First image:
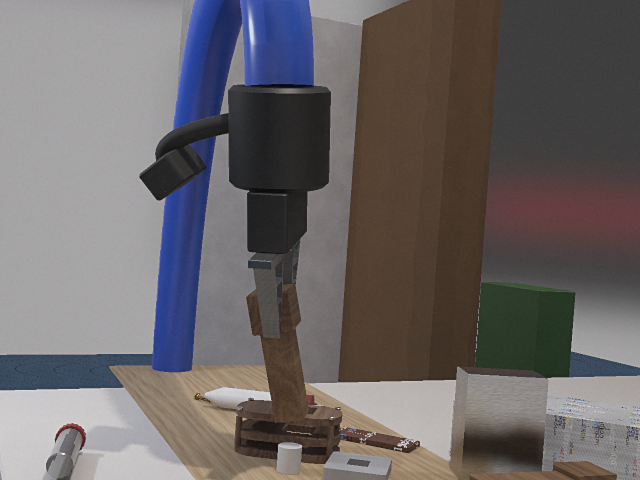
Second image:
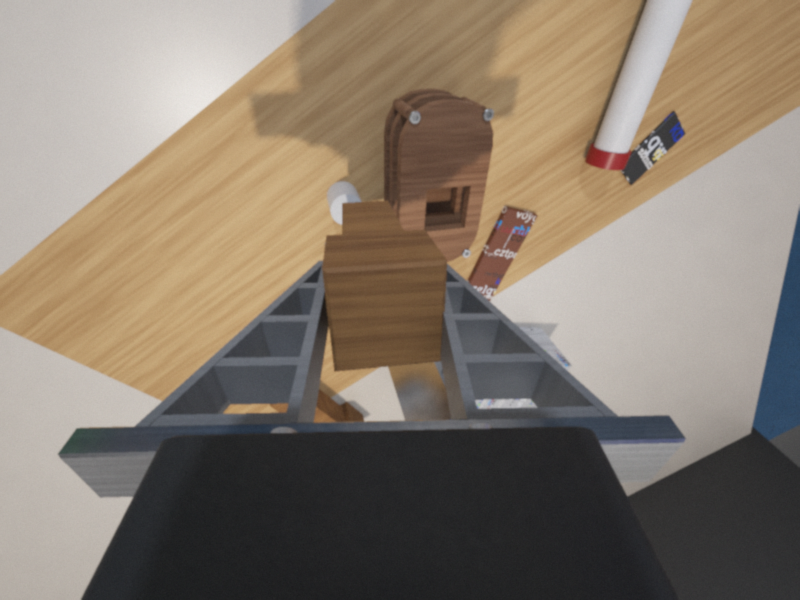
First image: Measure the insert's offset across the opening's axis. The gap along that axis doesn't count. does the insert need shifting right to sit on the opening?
yes
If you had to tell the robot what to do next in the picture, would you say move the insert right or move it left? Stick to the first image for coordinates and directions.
I'd say move it right.
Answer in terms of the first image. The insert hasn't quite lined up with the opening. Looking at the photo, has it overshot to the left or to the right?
It has overshot to the left.
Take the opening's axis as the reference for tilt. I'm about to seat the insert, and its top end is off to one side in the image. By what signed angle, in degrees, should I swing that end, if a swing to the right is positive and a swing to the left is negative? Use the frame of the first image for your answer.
13°
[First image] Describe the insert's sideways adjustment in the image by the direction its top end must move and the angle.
Right, 13°
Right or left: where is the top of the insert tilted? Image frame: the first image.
left
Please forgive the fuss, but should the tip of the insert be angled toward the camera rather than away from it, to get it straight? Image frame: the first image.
Yes
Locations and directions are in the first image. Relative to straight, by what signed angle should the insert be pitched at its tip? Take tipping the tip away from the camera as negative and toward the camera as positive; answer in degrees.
+5°
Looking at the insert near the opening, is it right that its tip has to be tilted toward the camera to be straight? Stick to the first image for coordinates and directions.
Yes
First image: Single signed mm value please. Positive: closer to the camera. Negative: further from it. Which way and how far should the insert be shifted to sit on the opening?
-43.4
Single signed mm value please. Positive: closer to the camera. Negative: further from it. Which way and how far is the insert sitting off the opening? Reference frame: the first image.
43.4
